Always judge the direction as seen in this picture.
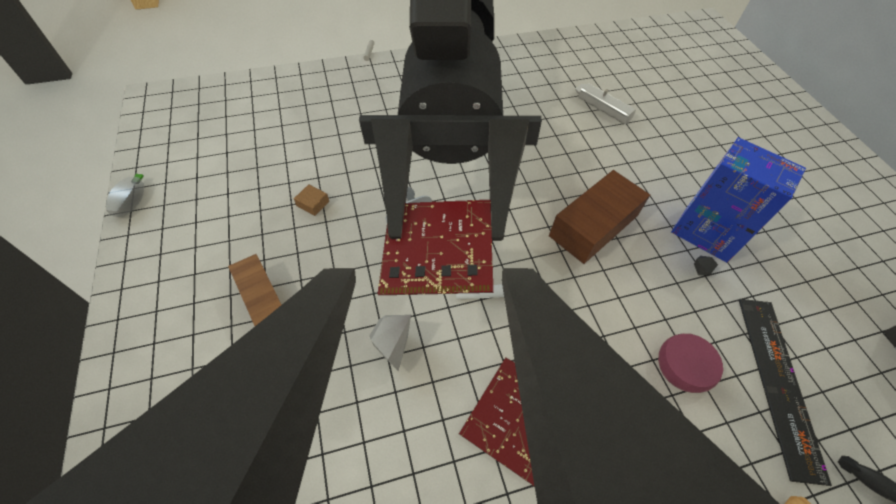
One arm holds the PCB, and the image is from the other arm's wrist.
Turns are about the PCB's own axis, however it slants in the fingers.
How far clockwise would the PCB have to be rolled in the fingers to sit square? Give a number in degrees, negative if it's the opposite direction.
4
